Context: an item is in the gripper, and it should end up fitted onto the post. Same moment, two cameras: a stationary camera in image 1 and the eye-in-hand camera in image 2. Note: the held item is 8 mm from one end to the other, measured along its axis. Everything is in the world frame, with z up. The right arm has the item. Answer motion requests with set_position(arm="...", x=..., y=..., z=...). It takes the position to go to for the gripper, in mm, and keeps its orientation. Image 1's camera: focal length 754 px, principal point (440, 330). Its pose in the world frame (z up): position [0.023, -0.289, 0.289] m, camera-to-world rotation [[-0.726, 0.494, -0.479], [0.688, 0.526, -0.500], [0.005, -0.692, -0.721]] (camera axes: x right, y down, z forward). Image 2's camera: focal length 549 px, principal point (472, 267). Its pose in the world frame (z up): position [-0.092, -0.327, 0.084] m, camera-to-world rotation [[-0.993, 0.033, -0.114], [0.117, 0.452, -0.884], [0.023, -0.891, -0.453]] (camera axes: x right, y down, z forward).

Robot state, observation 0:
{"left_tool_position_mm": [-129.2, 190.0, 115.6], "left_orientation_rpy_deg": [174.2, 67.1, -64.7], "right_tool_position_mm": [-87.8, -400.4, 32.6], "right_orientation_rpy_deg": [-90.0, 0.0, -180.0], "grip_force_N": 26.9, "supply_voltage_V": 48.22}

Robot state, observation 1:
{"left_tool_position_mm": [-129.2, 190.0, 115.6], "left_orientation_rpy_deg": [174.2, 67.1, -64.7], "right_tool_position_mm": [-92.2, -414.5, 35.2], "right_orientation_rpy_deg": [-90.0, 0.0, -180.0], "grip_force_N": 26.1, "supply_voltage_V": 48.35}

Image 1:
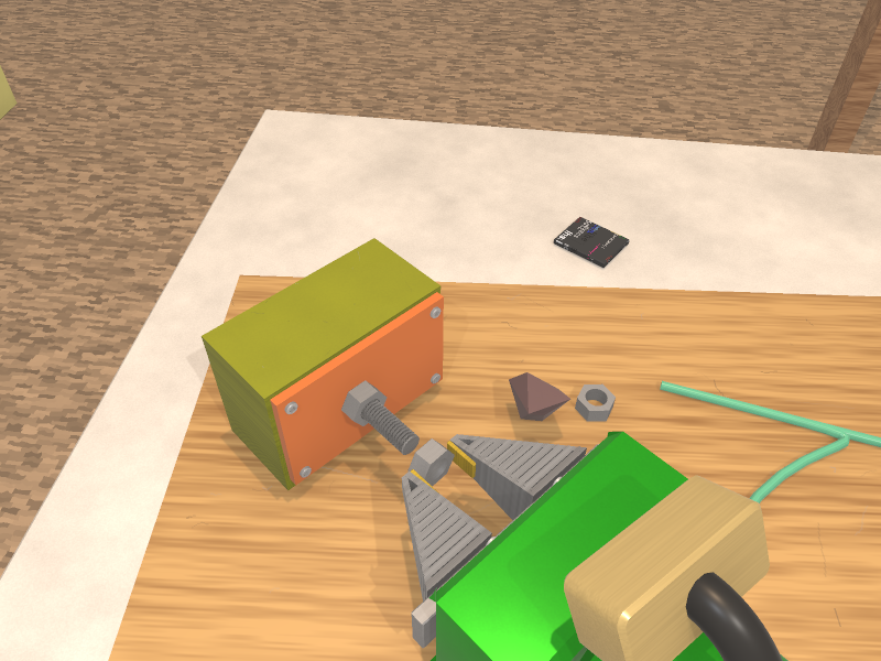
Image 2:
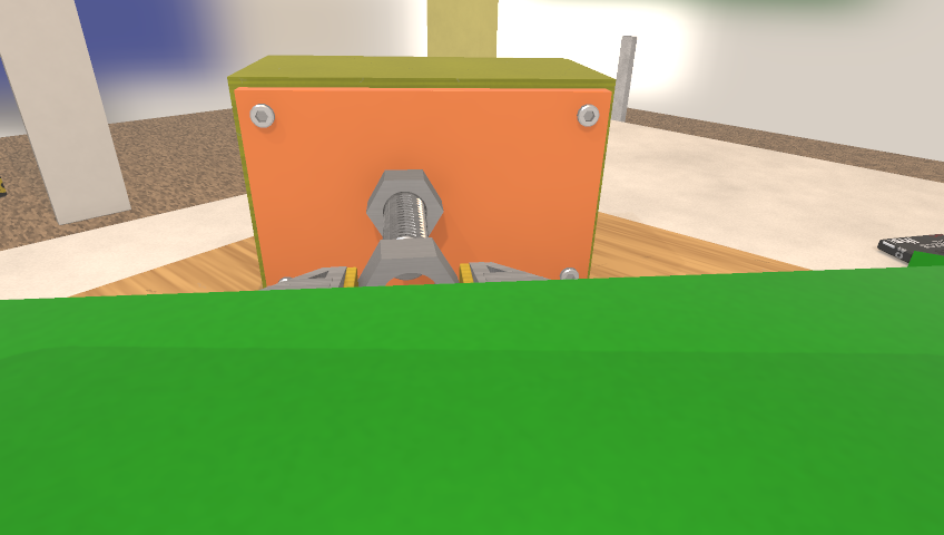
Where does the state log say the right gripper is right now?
[-92.2, -414.5, 35.2]
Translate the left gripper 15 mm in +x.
set_position(arm="left", x=-114.2, y=190.0, z=115.6)
